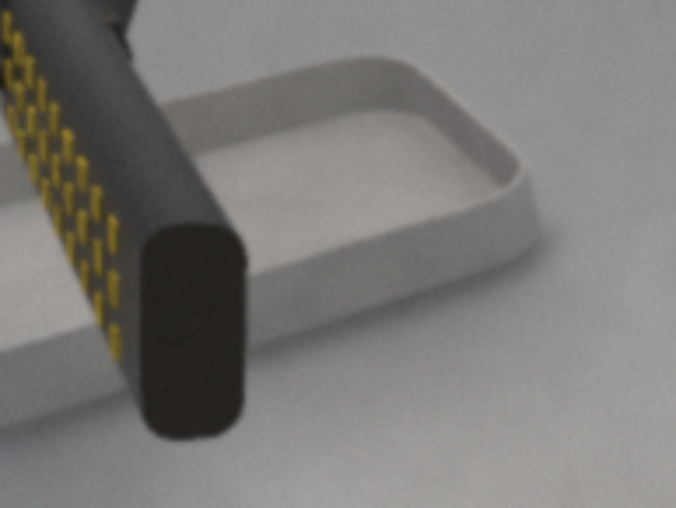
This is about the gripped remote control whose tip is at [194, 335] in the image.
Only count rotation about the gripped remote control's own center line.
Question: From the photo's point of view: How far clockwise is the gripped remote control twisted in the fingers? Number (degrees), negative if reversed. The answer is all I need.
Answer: 17
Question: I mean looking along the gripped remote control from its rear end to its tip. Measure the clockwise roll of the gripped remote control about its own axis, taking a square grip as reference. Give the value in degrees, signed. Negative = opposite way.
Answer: -17
